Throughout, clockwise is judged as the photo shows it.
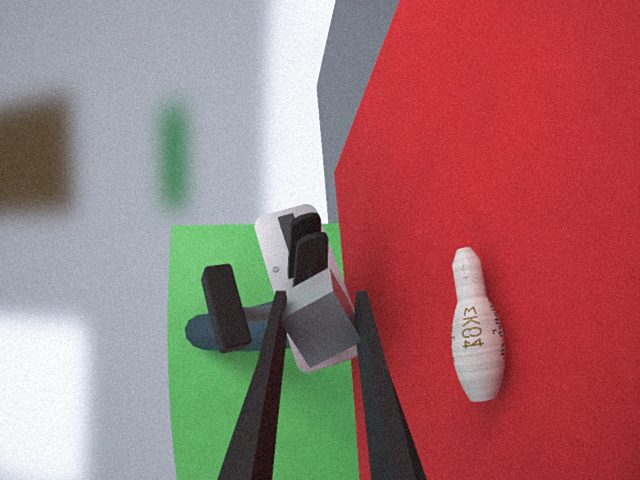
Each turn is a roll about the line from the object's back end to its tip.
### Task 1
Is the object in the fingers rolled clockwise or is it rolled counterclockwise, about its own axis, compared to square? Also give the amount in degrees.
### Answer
Counterclockwise, 30°

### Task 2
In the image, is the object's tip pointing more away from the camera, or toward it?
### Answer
Away
